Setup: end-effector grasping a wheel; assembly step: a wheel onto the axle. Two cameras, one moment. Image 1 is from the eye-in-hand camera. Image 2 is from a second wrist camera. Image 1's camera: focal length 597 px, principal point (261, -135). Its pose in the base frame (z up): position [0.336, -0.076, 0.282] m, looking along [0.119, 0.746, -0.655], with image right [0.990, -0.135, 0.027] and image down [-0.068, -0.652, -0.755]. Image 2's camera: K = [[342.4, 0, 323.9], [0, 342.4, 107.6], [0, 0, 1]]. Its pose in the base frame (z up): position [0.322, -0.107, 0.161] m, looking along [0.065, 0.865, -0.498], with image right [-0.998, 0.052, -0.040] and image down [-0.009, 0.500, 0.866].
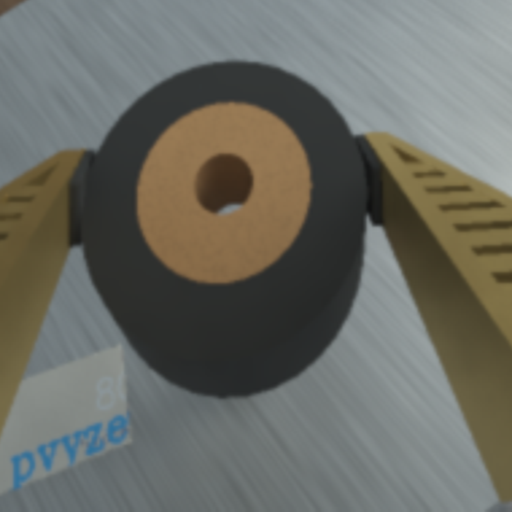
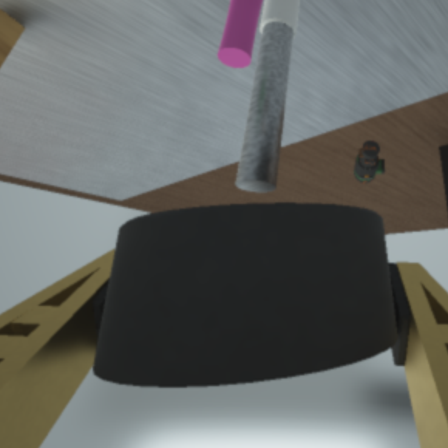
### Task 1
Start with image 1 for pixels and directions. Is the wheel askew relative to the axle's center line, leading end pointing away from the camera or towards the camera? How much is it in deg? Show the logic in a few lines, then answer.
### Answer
Leading end at (235, 232)
20 mm back along its center line: (224, 185)
If it were straight, that would be at (235, 193)
The difference has a component of 8.8 px away from the camera
At about 5.86 px/mm, that's 8.8 / 5.86 = 1.5 mm
Its tail end leans asin(1.5 / 20) = 4° that way, so its leading end points towards the camera
So: Towards, 4°

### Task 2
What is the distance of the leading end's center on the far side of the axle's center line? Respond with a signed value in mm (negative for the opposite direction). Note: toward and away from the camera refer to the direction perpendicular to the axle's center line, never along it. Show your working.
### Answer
Image 1: leading end at (235, 232), axle at (244, 247)
Image 2: leading end at (259, 224), axle at (256, 186)
Let g be the gap along the axis, d the offset away from image 1's camera, and s the offset to the right in image 1
s ≈ -1.9 mm
In image 1 it looks 2.5 mm out along the axis: 0.28 g + 0.96 d + 0.02 s = 2.5
In image 2 it looks 7.7 mm out along the axis: 0.96 g + 0.28 d + 0.04 s = 7.7
Solving: g = 8.0 mm, d = 0.3 mm
So: 0.3

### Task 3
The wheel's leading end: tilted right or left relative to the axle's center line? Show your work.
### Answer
Leading end at (235, 232)
20 mm back along its center line: (224, 185)
If it were straight, that would be at (235, 193)
The difference has a component of 11.3 px left
At about 5.51 px/mm, that's 11.3 / 5.51 = 2.1 mm
Its tail end leans asin(2.1 / 20) = 6° that way, so its leading end points right
So: Right

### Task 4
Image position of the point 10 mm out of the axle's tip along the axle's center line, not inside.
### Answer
(244, 230)

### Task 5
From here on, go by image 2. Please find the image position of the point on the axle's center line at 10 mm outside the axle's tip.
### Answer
(249, 233)

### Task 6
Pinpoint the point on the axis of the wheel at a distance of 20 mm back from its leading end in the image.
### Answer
(257, 336)

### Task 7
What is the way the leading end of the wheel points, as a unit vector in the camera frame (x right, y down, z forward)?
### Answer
[-0.06, -0.90, 0.42]

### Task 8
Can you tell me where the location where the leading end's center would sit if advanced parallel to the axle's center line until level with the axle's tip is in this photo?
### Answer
(264, 187)

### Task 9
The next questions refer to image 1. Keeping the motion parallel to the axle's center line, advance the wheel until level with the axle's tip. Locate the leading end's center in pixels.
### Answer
(235, 245)

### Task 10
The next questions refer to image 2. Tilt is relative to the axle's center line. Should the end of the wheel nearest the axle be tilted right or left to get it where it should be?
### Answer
right

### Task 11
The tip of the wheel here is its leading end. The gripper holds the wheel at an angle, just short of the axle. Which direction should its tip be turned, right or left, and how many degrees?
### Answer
Right, 6 degrees

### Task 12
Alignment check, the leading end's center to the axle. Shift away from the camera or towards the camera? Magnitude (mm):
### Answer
0.0 mm

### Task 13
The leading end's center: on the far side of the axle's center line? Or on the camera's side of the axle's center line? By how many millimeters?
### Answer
0.0 mm
